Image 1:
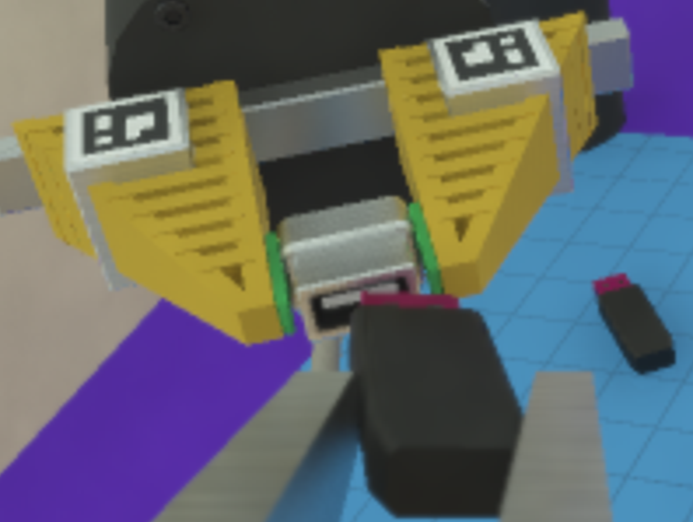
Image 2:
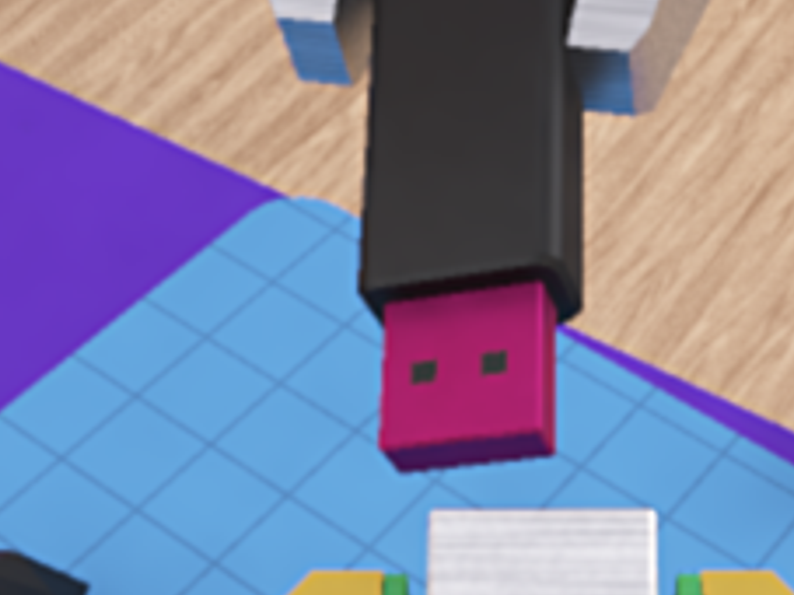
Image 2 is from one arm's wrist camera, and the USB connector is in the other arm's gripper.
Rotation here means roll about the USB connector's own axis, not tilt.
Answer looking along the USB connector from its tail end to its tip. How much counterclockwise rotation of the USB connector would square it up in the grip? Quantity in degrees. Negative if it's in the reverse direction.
7
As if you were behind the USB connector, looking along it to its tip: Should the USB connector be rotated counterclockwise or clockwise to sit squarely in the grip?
counterclockwise
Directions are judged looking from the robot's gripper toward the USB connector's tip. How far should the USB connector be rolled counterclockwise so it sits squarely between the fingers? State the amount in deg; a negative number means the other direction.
7
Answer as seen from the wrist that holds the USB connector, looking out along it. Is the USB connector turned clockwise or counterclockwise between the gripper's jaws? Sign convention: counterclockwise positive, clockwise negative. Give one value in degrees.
-7
